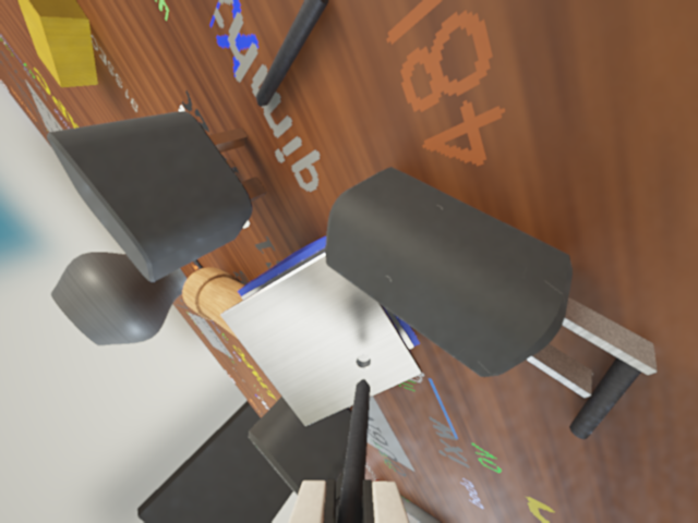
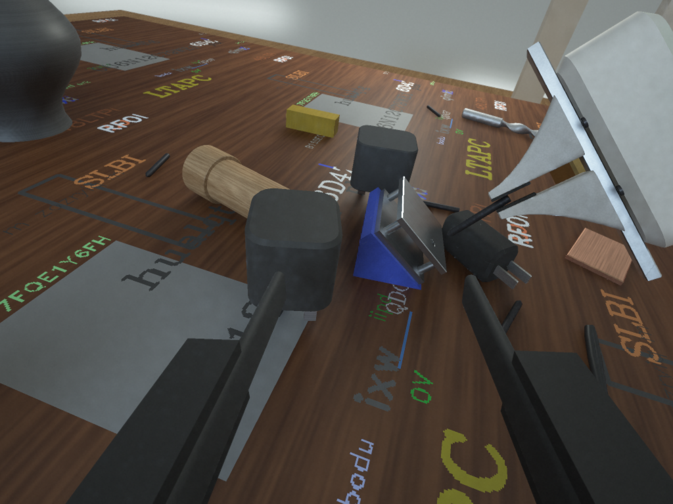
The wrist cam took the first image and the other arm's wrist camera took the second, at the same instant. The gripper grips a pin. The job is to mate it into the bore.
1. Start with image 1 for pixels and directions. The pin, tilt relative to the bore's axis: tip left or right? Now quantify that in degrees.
Right, 4.3 degrees
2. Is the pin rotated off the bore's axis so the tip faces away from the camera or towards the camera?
Towards
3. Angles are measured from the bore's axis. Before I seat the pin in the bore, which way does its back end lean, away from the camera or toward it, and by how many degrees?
Away from the camera, by 2.2 degrees.
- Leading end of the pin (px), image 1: (363,380)
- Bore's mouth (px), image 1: (363,361)
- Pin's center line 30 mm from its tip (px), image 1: (351,501)
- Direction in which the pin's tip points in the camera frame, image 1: [0.12, -0.28, 0.95]
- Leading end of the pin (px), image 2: (447,234)
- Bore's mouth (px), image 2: (432,242)
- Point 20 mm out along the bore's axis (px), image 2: (463,227)
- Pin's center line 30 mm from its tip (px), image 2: (494,206)
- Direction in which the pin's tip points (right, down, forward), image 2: [-0.69, 0.49, 0.53]
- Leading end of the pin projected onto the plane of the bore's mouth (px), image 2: (433,242)
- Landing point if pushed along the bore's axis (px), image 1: (363,359)
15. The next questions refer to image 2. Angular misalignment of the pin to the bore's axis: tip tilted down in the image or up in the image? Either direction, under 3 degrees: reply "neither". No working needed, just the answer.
Down
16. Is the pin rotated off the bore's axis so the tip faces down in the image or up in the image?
Down
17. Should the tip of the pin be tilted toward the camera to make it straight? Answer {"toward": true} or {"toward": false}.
{"toward": true}
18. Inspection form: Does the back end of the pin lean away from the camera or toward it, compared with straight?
The back end leans 2.4° toward the camera.
